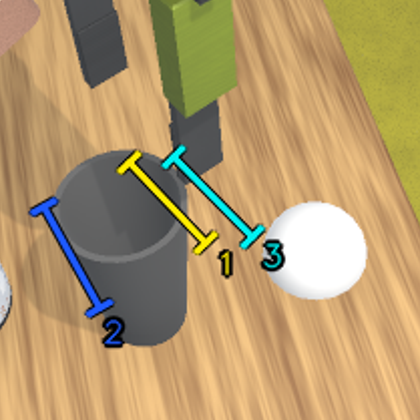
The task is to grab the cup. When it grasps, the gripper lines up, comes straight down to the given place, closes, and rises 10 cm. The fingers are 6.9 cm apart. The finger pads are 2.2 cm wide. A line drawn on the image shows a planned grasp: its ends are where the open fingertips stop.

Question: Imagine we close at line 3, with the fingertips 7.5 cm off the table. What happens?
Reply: The fingers miss it, and close on air.
